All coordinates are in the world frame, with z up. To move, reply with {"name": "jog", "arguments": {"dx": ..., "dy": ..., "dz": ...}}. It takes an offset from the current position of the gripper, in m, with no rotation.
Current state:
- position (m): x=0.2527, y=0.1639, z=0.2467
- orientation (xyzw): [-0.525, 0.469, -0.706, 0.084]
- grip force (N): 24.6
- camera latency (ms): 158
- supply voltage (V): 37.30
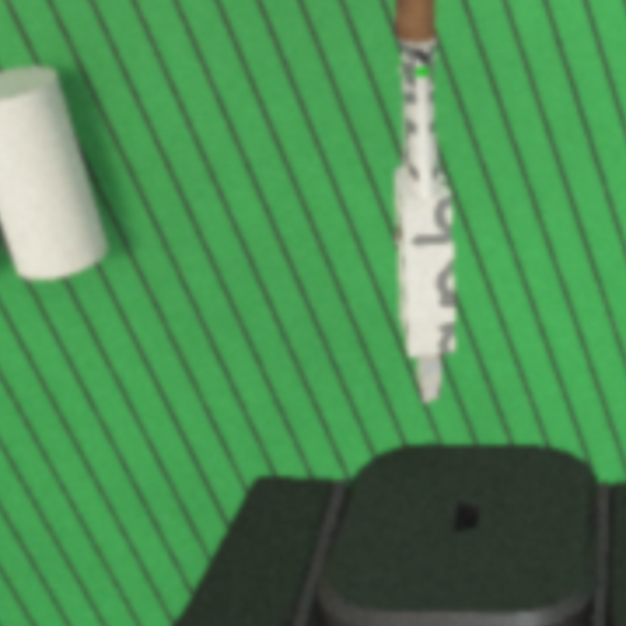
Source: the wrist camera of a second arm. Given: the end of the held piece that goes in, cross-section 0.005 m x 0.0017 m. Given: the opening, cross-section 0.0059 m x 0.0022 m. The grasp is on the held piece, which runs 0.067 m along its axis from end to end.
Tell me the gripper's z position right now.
0.2467 m
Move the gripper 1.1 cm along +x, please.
{"name": "jog", "arguments": {"dx": 0.0110, "dy": 0.0000, "dz": 0.0000}}
